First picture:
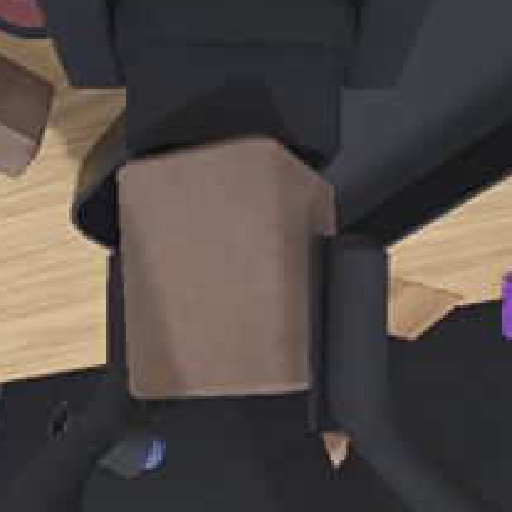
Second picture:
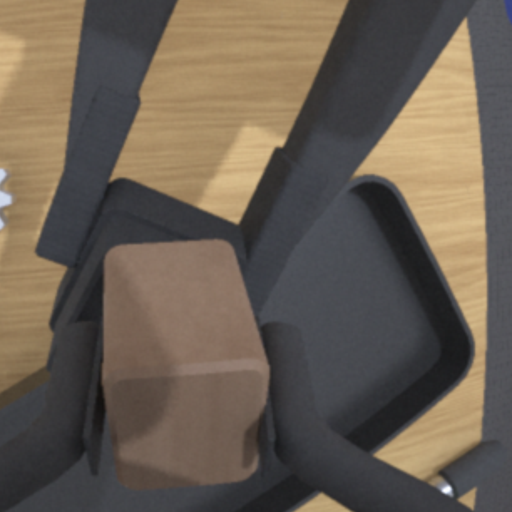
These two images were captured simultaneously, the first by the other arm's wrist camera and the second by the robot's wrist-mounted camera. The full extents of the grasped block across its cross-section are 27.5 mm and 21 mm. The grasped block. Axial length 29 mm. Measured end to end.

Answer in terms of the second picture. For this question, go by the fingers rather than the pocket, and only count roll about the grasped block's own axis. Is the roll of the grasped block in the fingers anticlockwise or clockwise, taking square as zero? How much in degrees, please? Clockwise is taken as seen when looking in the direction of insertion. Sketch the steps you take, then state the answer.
Across its leading end, its midline runs from [115, 308] to [225, 301]
Square in the fingers, that would run from [115, 307] to [225, 301]
So it's rolled about 0°
=> 0°
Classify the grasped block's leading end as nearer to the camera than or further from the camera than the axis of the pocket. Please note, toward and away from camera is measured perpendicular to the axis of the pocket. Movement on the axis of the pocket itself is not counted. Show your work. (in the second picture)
The second picture: leading end at [170, 304], pocket at [139, 342]
The first picture: leading end at [232, 174], pocket at [229, 173]
Let g be the gap along the axis, d the offset away from the second picture's camera, and s the offset to the right in the second picture
s ≈ 5.2 mm
In the second picture it looks -6.9 mm out along the axis: 0.72 g + 0.7 d - 0.02 s = -6.9
In the first picture it looks 0.1 mm out along the axis: 0.98 g + 0.2 d - 0.07 s = 0.1
Solving: g = 3.1 mm, d = -12.9 mm
=> Nearer
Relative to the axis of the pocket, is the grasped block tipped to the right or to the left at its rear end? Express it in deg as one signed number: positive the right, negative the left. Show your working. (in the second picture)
Leading end at [170, 304]
20 mm back along its center line: [181, 390]
If it were straight, that would be at [168, 393]
The difference has a component of 13.0 px to the right
At about 6.81 px/mm, that's 13.0 / 6.81 = 1.9 mm
Its rear end leans asin(1.9 / 20) = 5° that way, so its leading end points to the left
=> 5
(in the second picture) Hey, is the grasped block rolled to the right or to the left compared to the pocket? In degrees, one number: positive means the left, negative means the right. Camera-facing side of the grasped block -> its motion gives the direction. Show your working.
Across its leading end, its midline runs from [115, 308] to [225, 301]
Matched to the pocket, that would run from [119, 288] to [218, 319]
So it's rolled about 26° to the left
=> 26
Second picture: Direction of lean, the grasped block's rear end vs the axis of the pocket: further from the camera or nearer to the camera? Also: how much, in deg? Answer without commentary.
Nearer, 3°
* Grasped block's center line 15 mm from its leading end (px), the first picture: [239, 286]
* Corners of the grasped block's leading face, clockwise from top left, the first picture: [118, 163], [264, 131], [329, 183], [210, 204]
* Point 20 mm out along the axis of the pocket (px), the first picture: [227, 304]
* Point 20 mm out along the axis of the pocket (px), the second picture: [133, 425]
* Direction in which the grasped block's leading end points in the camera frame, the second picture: [-0.10, -0.44, 0.89]
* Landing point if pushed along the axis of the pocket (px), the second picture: [170, 293]
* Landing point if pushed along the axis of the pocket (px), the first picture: [232, 150]
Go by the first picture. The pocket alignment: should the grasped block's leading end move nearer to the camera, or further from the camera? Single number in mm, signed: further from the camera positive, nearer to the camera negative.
14.0
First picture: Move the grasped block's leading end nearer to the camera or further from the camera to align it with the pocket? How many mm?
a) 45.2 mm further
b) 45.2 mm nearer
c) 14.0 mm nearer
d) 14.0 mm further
d
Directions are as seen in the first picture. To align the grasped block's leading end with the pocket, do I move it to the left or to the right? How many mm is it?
Left, 0.5 mm
